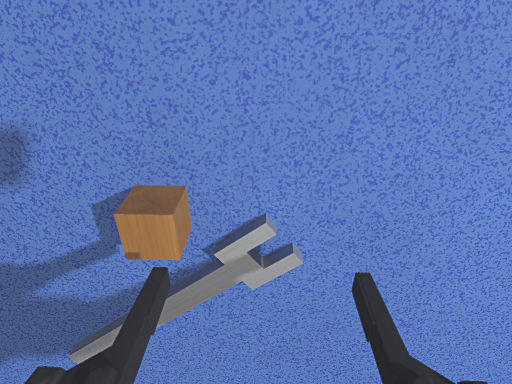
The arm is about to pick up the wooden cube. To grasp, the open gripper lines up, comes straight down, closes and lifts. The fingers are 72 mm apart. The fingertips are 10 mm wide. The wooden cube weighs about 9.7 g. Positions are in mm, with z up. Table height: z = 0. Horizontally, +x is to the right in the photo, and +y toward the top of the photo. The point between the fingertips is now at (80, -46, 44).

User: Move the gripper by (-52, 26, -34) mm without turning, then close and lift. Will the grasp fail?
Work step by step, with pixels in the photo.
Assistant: Open fingertips: (67, 176) and (227, 179)
Their height above the table: 11 mm
Way in: clear.
Between the pads: nothing. They close 5 mm to the side of it.
Answer: Yes.

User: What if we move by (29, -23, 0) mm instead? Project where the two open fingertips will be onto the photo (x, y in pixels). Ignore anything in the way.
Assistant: (244, 317) and (413, 322)

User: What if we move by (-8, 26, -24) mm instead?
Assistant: (156, 188) and (329, 192)

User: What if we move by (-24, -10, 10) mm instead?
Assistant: (104, 313) and (292, 319)
